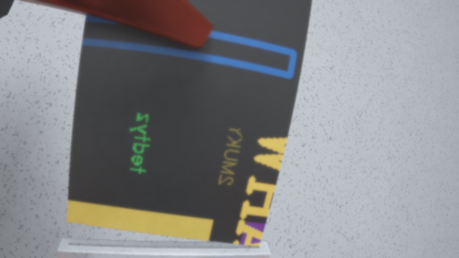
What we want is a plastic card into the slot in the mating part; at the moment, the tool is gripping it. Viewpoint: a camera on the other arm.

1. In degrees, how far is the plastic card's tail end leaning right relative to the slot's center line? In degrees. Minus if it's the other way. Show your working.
Tip at [164, 235]
50 mm back along its center line: [196, 44]
If it were straight, that would be at [168, 41]
The difference has a component of 28.8 px right
At about 4.35 px/mm, that's 28.8 / 4.35 = 6.6 mm
Its tail end leans asin(6.6 / 50) = 8° that way, so its tip points left
Answer: 8
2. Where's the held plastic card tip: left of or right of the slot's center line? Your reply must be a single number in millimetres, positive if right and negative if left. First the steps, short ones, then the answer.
Tip at [164, 235], slot at [163, 246]
Gap along the axis ≈ 3.7 mm
Pushed straight in, it lands at [164, 246]
Its miss has a component of 0.7 px right
Scale that way ≈ 3.61 px/mm
Offset = 0.7 / 3.61 = 0.2 mm
Answer: 0.2
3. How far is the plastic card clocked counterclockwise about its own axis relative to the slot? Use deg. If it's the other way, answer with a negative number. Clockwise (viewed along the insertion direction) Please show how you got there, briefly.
Across its tip, its midline runs from [71, 222] to [254, 245]
Matched to the slot, that would run from [72, 222] to [254, 246]
So it's rolled about 1° counterclockwise
Answer: 1
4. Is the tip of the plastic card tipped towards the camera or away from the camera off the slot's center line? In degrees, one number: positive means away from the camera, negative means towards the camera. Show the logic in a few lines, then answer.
If it were straight, the plastic card would be seen about 58° from end-on
It's seen about 63° from end-on
Its tail end leans 63 - 58 = 5° away from the camera, so its tip points towards the camera
Answer: -5
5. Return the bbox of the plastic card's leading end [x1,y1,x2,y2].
[71, 221, 254, 246]
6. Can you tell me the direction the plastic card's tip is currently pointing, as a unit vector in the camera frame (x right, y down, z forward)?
[-0.15, 0.93, 0.33]
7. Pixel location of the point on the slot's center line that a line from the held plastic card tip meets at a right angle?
[164, 235]
